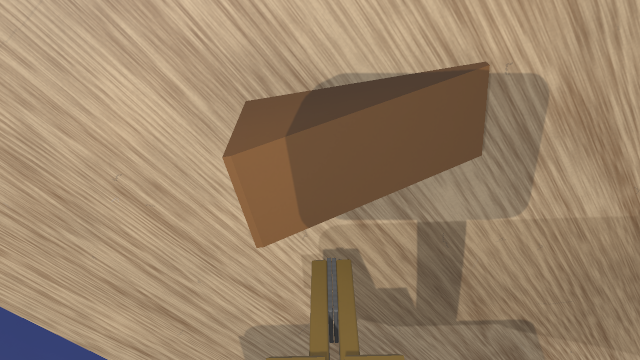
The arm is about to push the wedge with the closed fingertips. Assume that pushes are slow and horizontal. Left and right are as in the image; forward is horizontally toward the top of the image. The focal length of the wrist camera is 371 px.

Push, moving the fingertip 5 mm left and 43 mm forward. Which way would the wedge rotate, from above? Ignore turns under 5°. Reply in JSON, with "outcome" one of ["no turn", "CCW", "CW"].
{"outcome": "CW"}
